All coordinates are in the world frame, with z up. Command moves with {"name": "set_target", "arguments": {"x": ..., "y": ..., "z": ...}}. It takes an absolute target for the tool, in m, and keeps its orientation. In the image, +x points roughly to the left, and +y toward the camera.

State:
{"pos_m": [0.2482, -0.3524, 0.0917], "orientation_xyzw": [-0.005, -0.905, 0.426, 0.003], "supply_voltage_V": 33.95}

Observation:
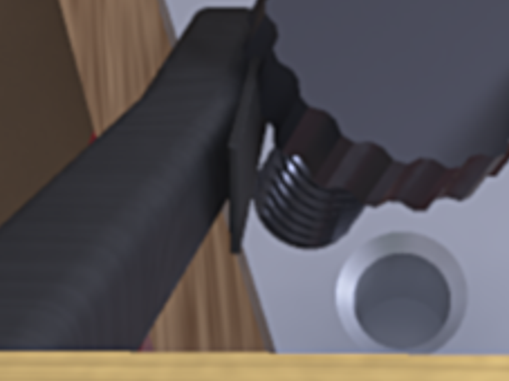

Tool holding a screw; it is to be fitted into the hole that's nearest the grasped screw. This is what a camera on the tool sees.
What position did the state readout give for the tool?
[0.2482, -0.3524, 0.0917]
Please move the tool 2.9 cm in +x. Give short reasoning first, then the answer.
Now at [0.2482, -0.3524, 0.0917]
Move by [0.0290, 0.0000, 0.0000]
x: 0.2482 + 0.0290 = 0.2772
y: -0.3524 + 0.0000 = -0.3524
z: 0.0917 + 0.0000 = 0.0917
Answer: {"name": "set_target", "arguments": {"x": 0.2772, "y": -0.3524, "z": 0.0917}}
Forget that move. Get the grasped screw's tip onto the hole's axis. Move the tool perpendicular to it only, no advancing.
{"name": "set_target", "arguments": {"x": 0.2372, "y": -0.3520, "z": 0.0917}}
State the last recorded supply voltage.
33.95 V
